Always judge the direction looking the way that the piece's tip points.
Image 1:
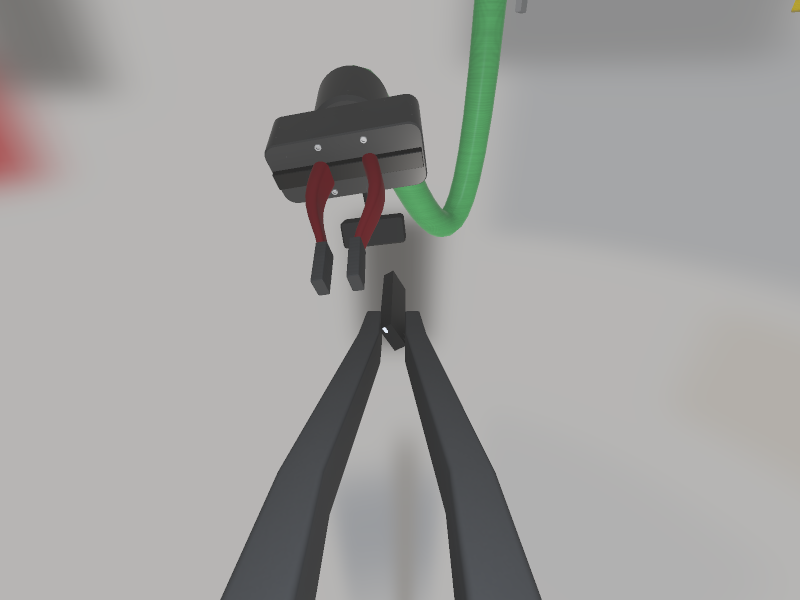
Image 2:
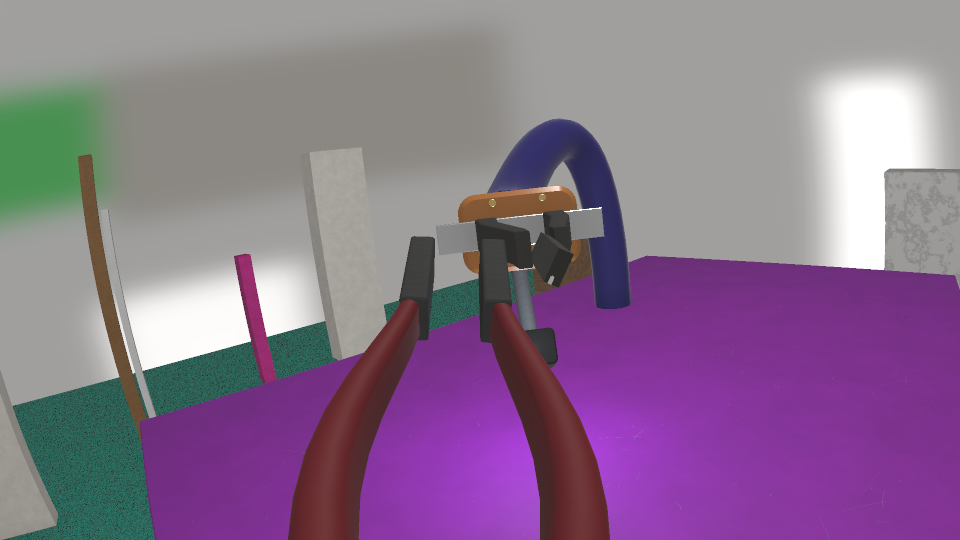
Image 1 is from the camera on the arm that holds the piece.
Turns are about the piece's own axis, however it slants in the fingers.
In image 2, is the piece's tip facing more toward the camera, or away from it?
Toward
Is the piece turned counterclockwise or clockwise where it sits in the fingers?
Counterclockwise
